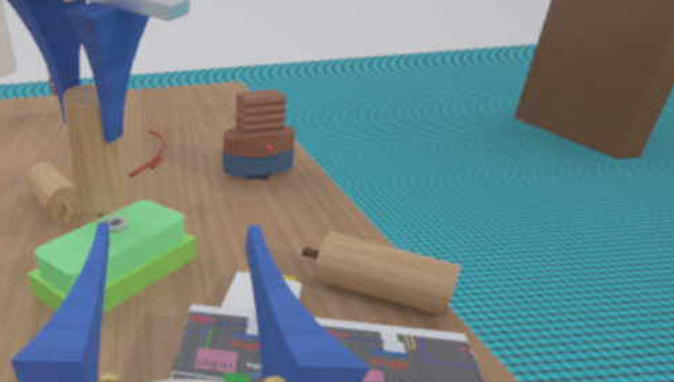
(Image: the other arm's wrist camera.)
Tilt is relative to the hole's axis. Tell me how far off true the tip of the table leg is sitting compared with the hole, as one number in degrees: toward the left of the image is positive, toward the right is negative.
2°

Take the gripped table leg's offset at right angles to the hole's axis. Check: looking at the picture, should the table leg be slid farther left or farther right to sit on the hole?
Farther right

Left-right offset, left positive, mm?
7 mm

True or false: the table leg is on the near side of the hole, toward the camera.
False

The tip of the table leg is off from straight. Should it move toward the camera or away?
toward
